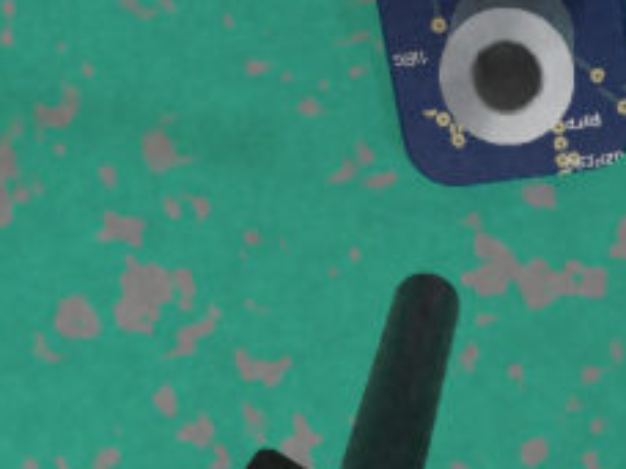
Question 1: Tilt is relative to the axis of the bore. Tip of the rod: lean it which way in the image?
Left

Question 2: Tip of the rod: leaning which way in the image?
Right

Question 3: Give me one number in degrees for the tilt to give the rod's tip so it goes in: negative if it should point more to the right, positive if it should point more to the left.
+2°

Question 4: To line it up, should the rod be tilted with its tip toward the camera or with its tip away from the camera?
Tilt it 2° with its tip away from the camera.

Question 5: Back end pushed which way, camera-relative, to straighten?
Toward the camera.

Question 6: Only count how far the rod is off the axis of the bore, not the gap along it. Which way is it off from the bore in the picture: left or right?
Left

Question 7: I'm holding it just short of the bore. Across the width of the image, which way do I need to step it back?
To the right.

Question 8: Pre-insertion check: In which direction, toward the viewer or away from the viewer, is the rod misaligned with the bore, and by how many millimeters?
Away from the viewer, 19.6 mm

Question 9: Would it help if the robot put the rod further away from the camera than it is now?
No
